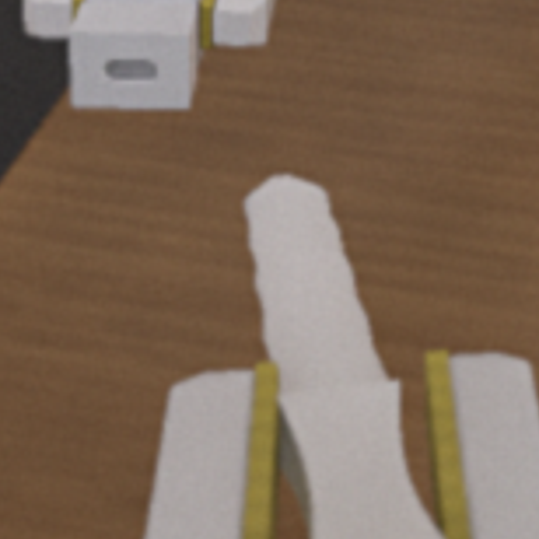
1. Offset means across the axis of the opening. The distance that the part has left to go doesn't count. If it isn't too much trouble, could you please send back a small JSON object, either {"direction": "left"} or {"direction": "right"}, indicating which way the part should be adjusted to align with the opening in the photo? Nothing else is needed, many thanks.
{"direction": "left"}
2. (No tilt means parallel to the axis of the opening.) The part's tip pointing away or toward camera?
away
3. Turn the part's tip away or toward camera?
toward
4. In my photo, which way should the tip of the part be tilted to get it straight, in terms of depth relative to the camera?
Toward the camera
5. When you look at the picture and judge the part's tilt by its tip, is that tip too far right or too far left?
The tip is too far left.
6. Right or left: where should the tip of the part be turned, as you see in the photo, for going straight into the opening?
right
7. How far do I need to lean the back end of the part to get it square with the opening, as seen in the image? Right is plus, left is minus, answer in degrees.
-5°
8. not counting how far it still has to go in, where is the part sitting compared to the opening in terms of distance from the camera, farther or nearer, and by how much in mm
farther, 9.7 mm
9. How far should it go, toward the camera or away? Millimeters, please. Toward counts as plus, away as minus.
+9.7 mm
